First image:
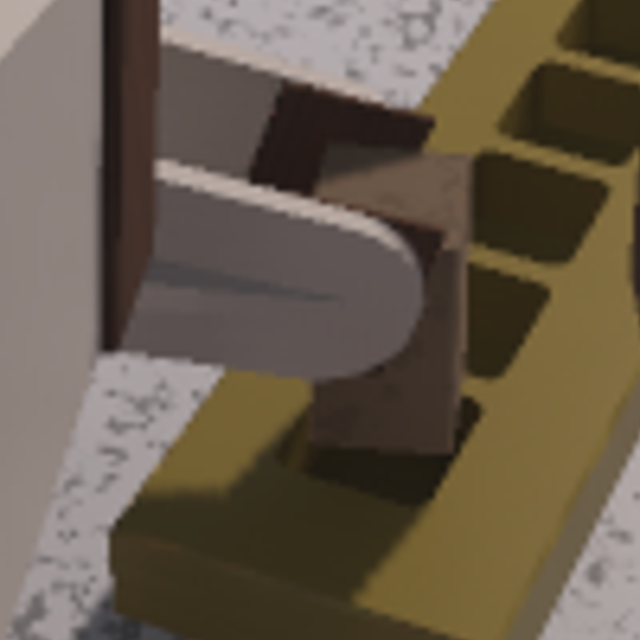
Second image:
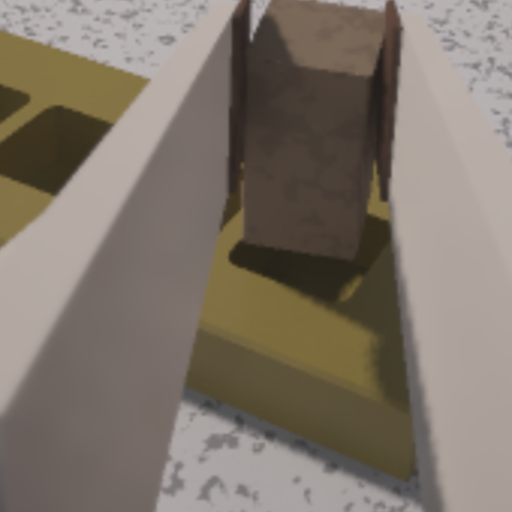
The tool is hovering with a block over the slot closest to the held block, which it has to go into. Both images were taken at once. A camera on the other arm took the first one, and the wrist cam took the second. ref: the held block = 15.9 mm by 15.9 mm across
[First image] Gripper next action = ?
Twist the block 17 degrees clockwise, as seen from its back end. Then slide it straight in.
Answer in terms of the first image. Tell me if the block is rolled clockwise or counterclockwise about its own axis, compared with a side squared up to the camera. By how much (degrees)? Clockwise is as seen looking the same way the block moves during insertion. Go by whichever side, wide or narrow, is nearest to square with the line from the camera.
7 degrees clockwise
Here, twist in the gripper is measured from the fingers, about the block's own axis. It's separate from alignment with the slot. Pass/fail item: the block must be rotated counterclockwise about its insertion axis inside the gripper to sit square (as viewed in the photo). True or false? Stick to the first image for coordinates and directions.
True
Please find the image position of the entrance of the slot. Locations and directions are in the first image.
(380, 432)
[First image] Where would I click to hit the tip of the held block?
(390, 399)
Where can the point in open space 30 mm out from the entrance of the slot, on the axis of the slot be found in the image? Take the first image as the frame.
(384, 231)
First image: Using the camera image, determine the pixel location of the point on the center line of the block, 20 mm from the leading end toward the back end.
(390, 269)
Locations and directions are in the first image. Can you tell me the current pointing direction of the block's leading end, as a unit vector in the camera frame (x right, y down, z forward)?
[-0.05, 0.76, 0.64]
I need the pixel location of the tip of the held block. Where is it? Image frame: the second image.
(309, 214)
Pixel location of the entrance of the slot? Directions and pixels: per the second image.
(313, 242)
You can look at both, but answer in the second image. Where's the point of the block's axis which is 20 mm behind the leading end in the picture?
(316, 101)
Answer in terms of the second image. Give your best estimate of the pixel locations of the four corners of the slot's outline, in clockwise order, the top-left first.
(288, 185), (400, 224), (342, 307), (221, 260)
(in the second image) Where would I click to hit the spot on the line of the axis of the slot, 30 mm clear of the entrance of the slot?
(317, 69)
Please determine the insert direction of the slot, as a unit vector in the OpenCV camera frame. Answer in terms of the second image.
[-0.06, 0.81, 0.58]
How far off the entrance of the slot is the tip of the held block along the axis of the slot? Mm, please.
4.4 mm
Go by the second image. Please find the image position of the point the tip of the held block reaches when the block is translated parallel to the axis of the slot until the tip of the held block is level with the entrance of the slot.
(309, 237)
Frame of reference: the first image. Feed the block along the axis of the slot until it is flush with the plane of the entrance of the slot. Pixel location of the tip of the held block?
(389, 427)
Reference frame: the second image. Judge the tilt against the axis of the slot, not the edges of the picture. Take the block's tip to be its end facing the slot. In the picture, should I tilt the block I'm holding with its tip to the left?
No
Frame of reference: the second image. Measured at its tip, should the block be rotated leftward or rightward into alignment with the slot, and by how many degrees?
Rightward, 2°
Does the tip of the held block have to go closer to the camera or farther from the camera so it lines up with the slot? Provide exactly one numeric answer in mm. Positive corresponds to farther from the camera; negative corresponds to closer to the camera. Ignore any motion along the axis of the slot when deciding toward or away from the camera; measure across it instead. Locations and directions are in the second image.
-1.1
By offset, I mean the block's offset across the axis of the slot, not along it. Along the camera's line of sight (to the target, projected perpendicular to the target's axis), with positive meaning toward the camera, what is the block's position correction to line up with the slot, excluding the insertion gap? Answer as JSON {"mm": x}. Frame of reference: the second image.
{"mm": 1.1}
